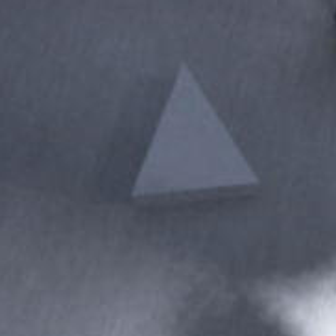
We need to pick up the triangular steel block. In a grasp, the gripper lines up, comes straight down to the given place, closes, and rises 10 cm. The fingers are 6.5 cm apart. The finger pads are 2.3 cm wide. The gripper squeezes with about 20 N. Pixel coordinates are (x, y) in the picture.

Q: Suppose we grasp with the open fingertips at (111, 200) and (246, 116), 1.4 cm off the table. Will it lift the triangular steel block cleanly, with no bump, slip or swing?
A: Yes.
